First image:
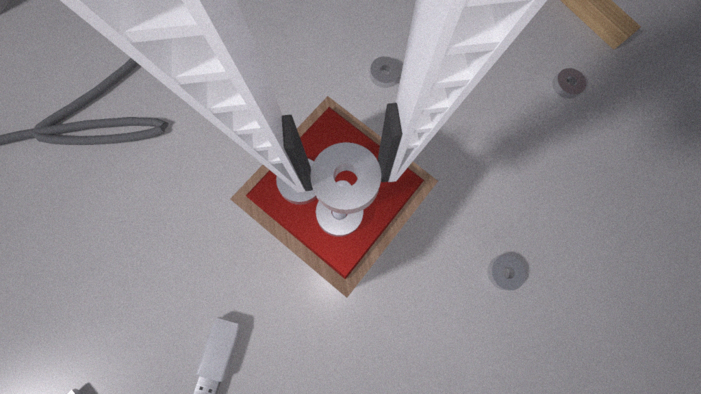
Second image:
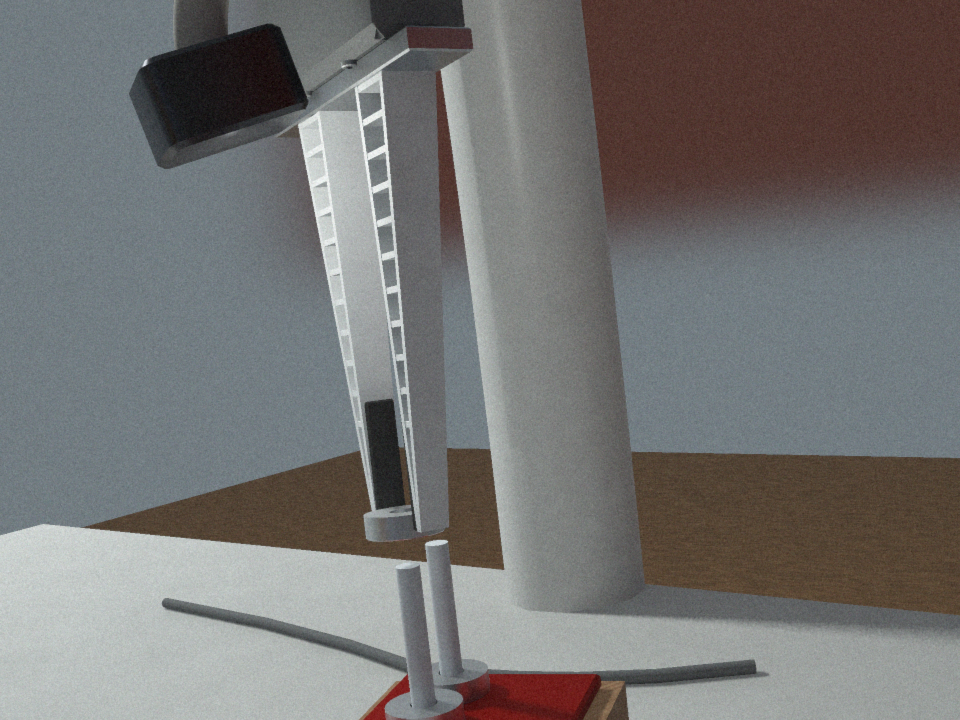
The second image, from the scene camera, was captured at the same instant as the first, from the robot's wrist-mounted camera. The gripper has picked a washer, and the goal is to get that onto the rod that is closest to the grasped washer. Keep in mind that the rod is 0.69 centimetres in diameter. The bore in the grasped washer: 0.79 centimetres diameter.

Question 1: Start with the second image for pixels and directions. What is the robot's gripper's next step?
Swing the washer's back end 4 degrees towards the camera, pivoting on its lower end. Shift the washer 1 mm left and 1 mm away from the camera. Then push it straight on.
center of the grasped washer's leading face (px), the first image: [346, 181]
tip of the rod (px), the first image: [342, 189]
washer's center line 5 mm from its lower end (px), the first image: [345, 176]
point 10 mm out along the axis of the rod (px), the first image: [343, 181]
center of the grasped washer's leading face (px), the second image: [405, 534]
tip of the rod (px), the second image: [407, 565]
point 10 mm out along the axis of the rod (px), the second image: [403, 530]
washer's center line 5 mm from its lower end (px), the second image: [403, 516]
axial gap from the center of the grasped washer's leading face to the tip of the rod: 9 mm
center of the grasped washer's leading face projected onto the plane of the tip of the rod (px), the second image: [409, 566]
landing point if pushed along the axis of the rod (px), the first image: [345, 188]
